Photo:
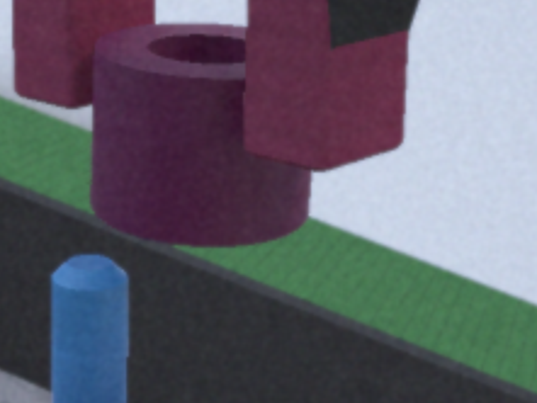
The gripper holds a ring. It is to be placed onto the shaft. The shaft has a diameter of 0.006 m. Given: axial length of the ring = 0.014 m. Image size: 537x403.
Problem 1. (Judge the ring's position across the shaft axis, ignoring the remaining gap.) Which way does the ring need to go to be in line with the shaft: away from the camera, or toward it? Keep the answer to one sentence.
It needs to go toward the camera.
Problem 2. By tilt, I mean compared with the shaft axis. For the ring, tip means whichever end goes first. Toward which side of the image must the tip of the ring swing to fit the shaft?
Right
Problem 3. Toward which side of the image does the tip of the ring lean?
Left
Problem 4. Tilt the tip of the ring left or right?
Right
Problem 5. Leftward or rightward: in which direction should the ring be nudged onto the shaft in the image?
Leftward
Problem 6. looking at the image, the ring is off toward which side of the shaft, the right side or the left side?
the right side
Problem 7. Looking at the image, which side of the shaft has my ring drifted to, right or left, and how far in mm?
Right, 8.8 mm
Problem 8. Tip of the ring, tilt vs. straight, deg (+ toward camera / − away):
-2°
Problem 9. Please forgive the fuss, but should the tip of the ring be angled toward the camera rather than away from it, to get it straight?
Yes
